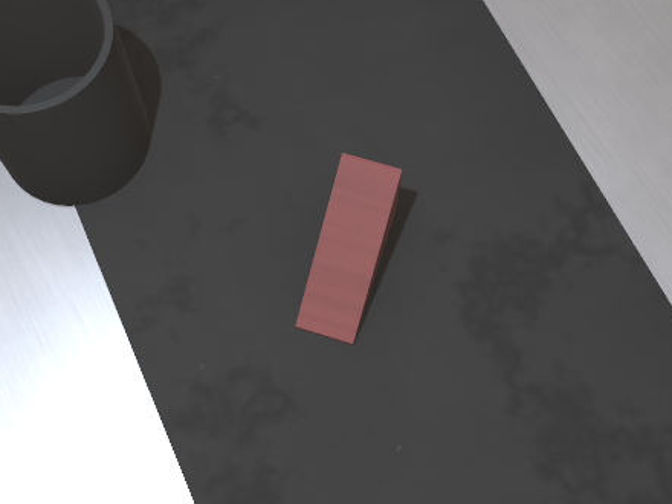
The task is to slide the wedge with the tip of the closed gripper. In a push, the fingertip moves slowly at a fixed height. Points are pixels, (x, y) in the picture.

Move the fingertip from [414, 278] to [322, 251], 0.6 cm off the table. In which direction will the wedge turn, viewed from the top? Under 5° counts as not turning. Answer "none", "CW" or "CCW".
CW
